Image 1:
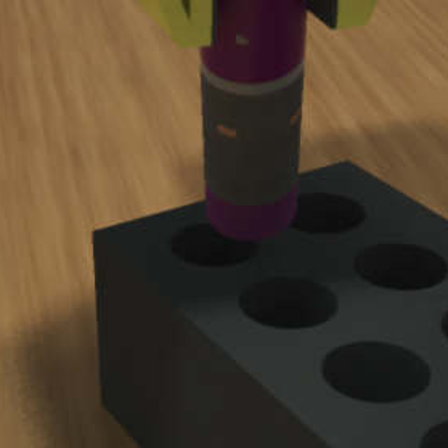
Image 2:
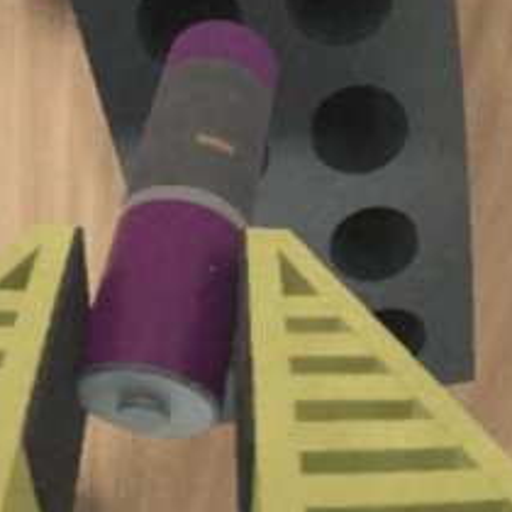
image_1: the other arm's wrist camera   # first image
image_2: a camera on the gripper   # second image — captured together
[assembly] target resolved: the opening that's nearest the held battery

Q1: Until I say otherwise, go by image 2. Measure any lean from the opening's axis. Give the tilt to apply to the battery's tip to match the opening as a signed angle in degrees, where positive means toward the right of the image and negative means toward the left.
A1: -7°
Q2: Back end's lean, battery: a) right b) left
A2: b
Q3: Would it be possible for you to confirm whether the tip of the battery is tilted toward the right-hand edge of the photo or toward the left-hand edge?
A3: It is tilted toward the right-hand edge.
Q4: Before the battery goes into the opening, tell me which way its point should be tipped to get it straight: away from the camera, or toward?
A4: Away
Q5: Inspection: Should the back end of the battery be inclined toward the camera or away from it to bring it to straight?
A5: The back end should be inclined 18° toward the camera.
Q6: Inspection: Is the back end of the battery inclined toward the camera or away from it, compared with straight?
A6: The back end is inclined 18° away from the camera.
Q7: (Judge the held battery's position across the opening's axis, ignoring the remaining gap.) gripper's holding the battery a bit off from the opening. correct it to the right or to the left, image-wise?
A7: to the left
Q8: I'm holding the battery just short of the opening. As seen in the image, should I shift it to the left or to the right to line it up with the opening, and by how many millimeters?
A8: To the left, 5 mm
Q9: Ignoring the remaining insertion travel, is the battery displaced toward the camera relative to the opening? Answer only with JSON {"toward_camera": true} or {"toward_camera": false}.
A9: {"toward_camera": false}
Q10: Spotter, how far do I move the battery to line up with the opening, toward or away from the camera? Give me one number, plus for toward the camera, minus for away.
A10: +3 mm
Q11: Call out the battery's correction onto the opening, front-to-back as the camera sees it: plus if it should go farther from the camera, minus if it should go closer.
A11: -3 mm
